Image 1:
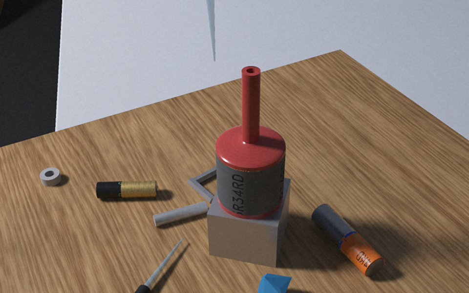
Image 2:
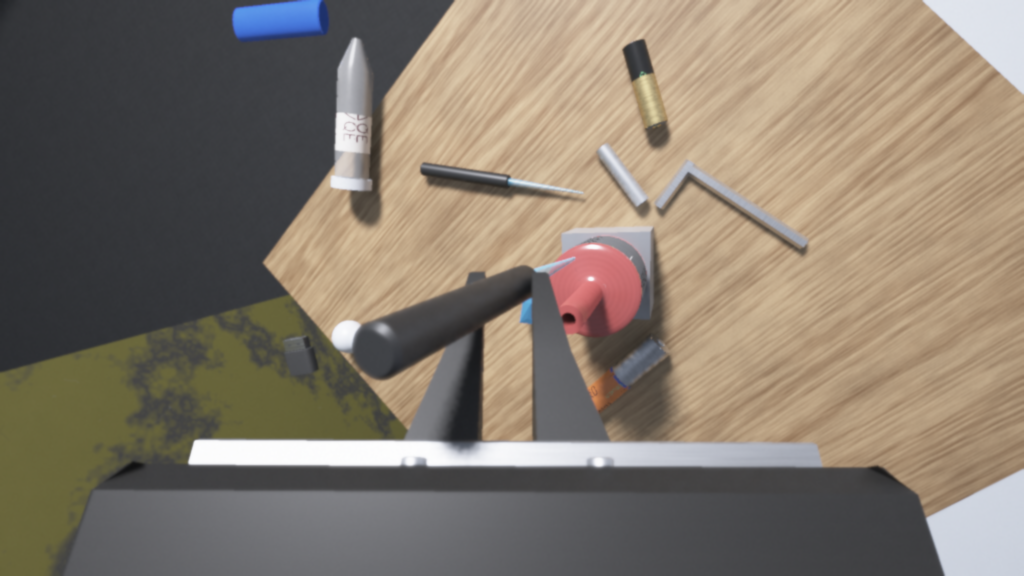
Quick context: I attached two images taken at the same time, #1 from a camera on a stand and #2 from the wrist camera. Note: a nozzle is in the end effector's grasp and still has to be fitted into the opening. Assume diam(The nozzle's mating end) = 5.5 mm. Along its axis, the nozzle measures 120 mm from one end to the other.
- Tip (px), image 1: (214,60)
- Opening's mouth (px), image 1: (251,70)
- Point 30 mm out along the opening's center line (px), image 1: (251,26)
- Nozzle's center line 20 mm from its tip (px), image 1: (212,33)
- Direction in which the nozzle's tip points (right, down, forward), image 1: [0.04, 0.74, 0.67]
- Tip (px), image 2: (574,258)
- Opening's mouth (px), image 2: (568,319)
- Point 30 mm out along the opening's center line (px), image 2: (549,341)
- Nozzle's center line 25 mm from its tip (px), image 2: (554,268)
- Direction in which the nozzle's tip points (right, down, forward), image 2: [0.38, -0.18, 0.91]
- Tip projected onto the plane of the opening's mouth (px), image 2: (575,258)
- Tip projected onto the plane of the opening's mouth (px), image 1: (214,63)

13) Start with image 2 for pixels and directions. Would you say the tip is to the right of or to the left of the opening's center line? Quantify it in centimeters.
0.21 cm right

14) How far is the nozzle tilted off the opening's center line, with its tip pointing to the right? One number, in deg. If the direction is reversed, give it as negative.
4.1

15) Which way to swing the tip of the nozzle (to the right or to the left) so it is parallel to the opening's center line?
Left

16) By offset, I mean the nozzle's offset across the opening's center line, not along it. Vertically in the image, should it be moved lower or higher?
Lower

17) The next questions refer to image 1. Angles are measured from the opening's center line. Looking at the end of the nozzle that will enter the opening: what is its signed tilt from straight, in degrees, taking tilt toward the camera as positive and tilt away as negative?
-3.9°

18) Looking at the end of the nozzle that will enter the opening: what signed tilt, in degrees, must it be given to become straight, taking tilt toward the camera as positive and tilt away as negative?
3.9°
